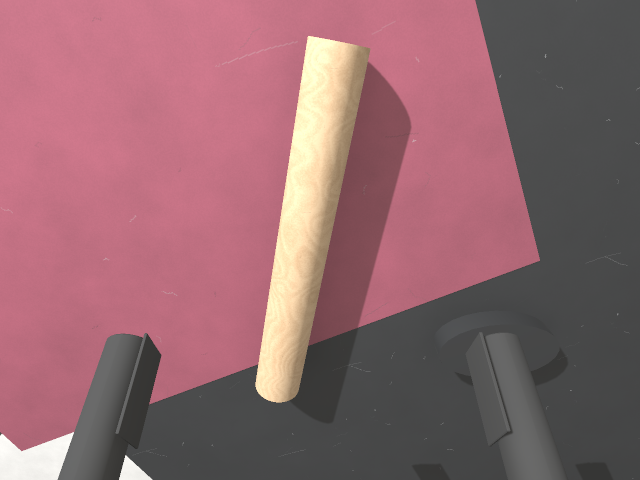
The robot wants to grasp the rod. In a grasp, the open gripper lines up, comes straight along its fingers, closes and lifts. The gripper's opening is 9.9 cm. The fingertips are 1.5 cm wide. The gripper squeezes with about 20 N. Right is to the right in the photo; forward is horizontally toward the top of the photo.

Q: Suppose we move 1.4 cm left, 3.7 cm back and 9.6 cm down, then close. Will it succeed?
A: Yes.

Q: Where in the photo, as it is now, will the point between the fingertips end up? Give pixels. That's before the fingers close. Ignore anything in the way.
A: (290, 286)

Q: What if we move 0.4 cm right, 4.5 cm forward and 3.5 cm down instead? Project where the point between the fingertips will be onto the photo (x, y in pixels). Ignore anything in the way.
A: (324, 173)

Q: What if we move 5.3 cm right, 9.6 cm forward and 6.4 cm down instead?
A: (460, 10)

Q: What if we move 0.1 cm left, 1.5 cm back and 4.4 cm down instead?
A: (313, 305)
